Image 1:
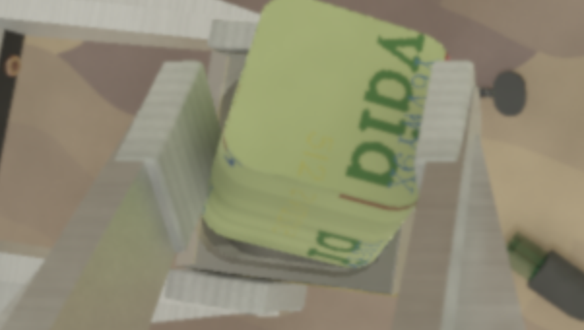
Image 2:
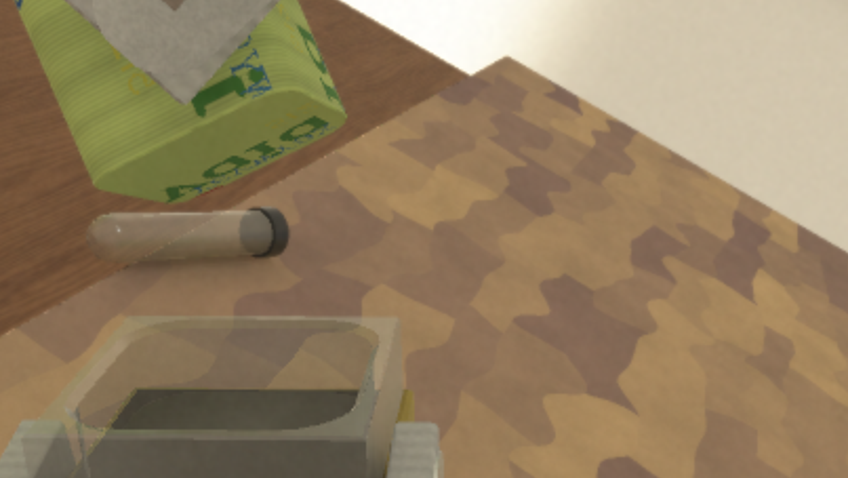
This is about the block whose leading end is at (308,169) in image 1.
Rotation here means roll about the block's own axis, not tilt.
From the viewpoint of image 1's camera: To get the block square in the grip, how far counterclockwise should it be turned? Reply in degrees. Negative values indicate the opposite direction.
6
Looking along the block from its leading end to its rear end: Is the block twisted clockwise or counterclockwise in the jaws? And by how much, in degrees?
Counterclockwise, 6 degrees
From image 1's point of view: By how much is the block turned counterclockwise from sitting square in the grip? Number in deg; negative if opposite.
-6
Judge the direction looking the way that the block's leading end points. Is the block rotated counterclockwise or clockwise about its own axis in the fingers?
Clockwise
